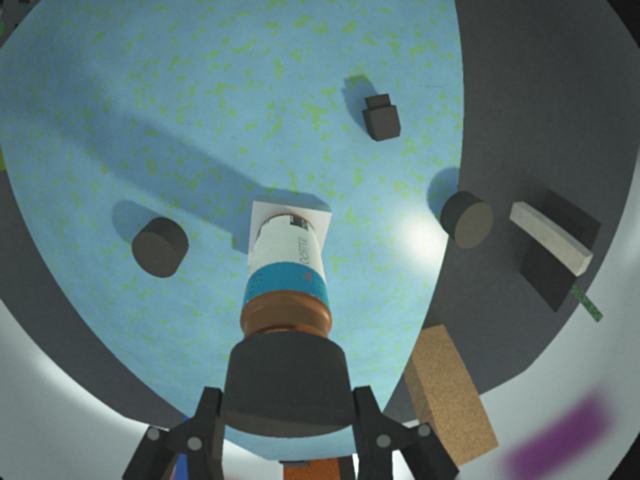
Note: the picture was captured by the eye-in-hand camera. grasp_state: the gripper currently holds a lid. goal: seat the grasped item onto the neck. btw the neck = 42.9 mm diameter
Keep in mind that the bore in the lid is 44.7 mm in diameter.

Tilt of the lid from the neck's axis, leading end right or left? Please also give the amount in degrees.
0.6 degrees right

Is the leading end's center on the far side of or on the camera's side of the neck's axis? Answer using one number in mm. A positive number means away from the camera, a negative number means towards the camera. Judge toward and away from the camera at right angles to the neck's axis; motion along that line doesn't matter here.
-10

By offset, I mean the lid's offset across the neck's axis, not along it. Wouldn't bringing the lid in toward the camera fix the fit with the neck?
No

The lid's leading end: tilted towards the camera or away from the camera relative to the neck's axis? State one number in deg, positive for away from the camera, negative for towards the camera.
+0.1

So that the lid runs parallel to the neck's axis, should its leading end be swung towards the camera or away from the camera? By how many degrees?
0.1 degrees towards

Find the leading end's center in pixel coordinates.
(287, 364)

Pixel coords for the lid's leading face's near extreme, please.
(287, 330)

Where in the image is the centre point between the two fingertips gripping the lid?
(287, 398)

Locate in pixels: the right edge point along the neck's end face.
(327, 349)

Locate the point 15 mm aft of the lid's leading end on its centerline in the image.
(287, 395)

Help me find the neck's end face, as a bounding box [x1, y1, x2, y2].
[244, 324, 327, 369]

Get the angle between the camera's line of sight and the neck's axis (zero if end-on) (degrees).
57.5

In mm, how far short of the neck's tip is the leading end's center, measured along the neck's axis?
14 mm

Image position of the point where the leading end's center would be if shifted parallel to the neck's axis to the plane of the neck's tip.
(287, 338)

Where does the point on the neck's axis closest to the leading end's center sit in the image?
(286, 374)

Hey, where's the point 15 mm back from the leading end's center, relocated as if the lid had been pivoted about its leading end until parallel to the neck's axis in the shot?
(288, 395)

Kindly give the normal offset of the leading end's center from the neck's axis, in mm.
10

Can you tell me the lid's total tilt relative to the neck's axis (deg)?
0.6
